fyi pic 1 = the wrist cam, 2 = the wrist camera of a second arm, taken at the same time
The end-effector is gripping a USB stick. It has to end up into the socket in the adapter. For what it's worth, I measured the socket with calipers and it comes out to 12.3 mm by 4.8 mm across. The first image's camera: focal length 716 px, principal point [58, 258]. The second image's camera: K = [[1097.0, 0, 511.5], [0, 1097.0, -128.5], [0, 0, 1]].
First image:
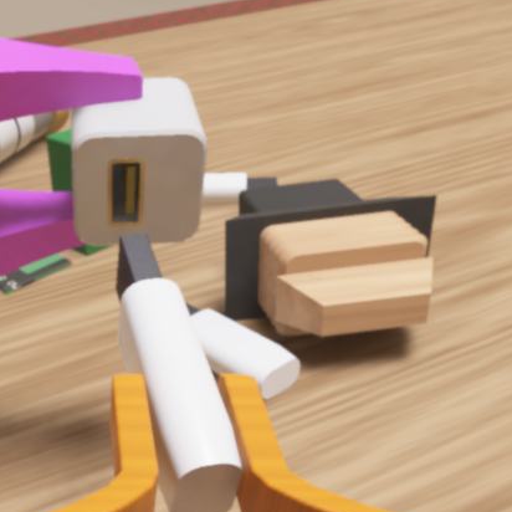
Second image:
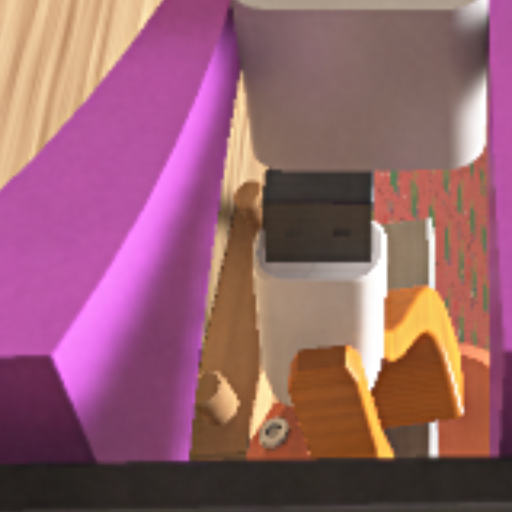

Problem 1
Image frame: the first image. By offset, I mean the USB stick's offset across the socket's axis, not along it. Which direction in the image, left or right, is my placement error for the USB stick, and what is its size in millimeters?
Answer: Left, 0.7 mm
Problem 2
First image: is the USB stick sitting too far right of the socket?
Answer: no
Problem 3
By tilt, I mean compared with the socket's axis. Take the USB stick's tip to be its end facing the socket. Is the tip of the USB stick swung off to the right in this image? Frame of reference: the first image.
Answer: No.
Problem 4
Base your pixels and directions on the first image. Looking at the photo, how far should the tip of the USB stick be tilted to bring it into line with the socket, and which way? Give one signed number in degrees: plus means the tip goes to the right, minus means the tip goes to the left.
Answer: 7°
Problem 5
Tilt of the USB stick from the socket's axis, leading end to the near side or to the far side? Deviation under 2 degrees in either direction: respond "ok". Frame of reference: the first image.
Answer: Near side
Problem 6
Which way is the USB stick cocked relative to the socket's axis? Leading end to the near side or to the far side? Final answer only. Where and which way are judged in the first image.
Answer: Near side
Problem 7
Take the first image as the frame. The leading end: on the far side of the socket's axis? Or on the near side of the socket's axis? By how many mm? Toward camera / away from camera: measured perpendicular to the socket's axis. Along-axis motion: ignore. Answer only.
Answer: Far side, 6.1 mm
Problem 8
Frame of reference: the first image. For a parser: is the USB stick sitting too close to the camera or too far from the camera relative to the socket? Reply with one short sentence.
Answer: It is too far from the camera.
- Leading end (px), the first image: [130, 261]
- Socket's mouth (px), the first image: [125, 193]
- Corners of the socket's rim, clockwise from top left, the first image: [111, 163], [140, 162], [138, 222], [111, 223]
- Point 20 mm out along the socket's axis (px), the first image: [135, 266]
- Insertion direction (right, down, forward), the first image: [0.00, -0.62, 0.79]
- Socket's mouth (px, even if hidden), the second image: [371, 109]
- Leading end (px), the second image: [318, 184]
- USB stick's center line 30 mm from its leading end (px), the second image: [321, 326]
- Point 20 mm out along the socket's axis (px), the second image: [378, 240]
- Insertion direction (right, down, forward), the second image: [0.03, -0.86, -0.52]
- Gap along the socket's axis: 11.1 mm
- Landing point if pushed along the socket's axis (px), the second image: [312, 109]
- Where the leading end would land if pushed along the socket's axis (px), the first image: [125, 222]
